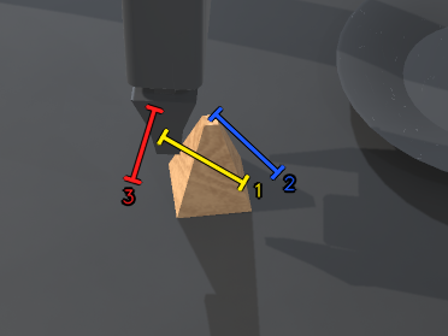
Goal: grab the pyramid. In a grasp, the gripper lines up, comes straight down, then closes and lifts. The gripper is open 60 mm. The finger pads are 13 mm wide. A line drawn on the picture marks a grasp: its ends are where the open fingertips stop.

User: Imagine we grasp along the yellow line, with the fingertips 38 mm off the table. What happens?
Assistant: It slips out as the fingers close.
